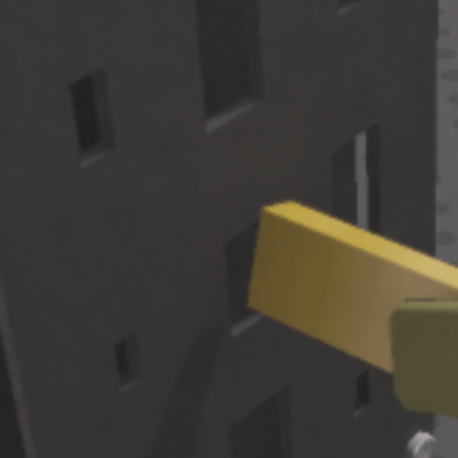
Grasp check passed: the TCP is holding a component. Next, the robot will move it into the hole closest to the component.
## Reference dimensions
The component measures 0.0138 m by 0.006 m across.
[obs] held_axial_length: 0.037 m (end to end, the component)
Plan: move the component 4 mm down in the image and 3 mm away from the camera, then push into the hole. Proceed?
Not yet. Roll the component 20° counterclockwise, as seen from its rear end. Then make that move, and guide it straight in.
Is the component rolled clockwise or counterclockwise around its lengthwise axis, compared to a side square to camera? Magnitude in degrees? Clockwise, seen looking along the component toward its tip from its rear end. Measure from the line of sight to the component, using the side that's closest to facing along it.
counterclockwise, 24°
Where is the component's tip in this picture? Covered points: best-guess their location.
[267, 253]
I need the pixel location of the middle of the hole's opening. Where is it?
[249, 277]
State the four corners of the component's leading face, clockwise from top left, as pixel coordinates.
[261, 209], [287, 204], [272, 294], [247, 301]
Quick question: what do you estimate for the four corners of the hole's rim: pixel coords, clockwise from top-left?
[225, 244], [264, 217], [271, 308], [234, 335]
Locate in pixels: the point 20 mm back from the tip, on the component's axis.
[385, 304]
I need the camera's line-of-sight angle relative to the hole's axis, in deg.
55°
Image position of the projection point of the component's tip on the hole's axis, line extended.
[264, 285]
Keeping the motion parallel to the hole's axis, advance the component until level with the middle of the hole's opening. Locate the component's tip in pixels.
[251, 245]
